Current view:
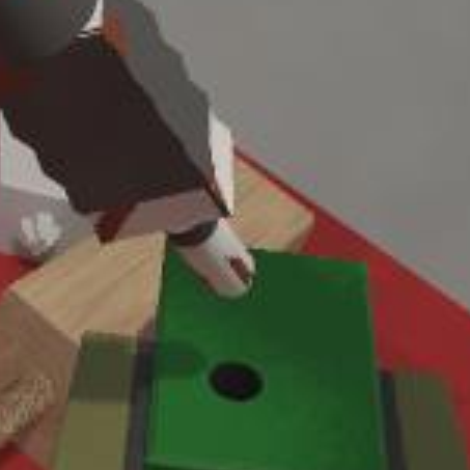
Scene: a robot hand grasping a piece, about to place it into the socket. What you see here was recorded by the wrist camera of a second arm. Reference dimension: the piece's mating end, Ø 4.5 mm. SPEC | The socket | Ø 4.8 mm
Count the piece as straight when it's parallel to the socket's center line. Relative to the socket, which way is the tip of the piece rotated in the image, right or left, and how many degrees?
Right, 25 degrees

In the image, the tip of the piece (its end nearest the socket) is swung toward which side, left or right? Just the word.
right

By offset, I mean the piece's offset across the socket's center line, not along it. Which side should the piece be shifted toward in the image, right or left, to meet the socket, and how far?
Right, 1.1 mm

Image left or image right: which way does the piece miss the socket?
Image left

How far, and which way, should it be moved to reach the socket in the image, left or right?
1.1 mm right

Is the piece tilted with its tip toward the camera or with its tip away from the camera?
It's tilted 23° with its tip away from the camera.

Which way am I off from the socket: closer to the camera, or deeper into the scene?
Closer to the camera.
